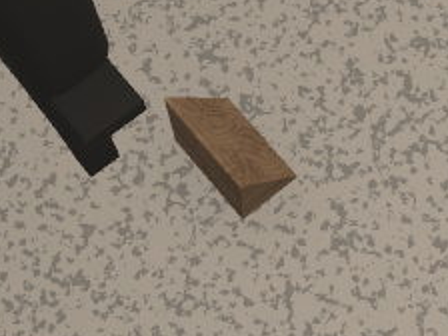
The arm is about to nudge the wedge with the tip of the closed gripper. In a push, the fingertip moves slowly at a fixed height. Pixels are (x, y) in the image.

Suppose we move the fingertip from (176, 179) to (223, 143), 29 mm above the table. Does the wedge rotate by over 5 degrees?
No.
